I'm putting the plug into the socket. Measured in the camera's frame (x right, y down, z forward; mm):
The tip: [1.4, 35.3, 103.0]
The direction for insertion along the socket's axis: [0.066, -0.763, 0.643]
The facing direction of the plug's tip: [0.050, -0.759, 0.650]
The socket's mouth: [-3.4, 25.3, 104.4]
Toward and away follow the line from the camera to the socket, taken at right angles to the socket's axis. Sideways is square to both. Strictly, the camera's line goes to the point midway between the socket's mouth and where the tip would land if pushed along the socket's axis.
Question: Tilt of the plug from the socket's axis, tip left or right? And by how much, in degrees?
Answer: Left, 1°
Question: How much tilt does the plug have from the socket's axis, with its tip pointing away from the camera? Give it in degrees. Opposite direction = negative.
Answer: 1
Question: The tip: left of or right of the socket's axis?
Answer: Right
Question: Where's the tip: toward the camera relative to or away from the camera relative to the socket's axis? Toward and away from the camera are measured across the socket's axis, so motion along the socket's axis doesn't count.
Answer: Away
